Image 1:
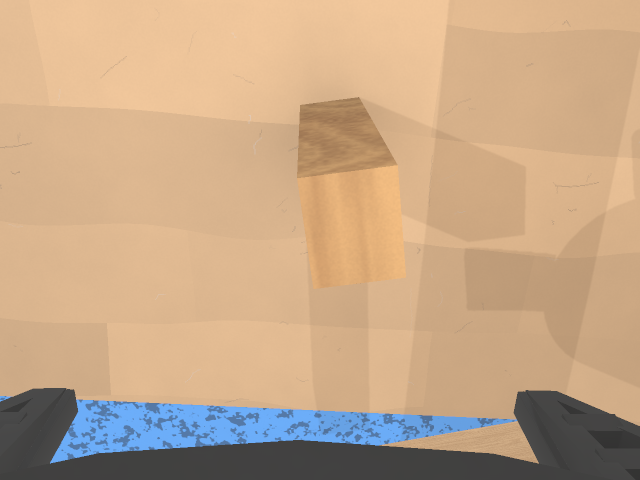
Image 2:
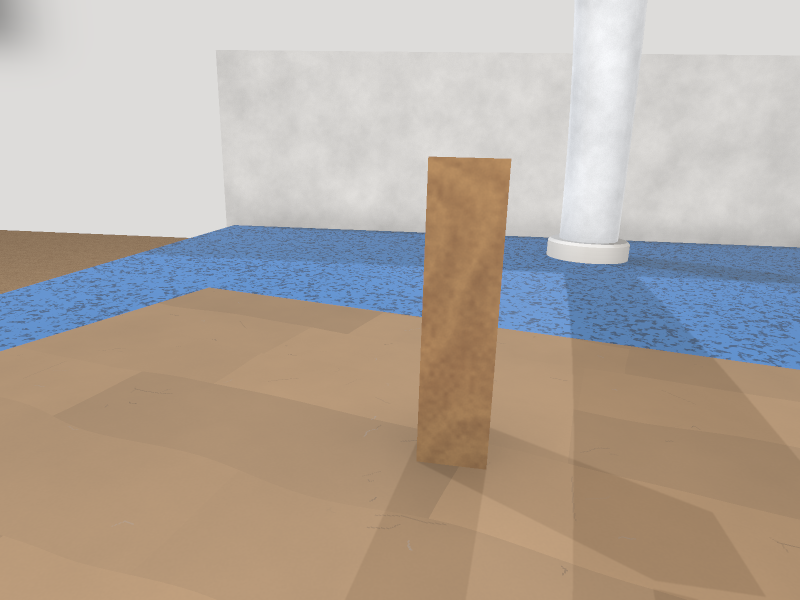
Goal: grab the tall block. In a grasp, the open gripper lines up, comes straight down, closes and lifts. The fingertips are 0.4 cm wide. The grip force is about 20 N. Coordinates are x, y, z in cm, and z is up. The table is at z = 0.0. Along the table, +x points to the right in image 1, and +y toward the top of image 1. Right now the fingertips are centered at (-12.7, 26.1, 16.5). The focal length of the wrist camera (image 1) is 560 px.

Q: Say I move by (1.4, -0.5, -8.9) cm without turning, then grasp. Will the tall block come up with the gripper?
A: Yes

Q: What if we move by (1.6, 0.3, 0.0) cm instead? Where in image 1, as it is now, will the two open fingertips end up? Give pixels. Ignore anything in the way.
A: (180, 381) and (619, 383)
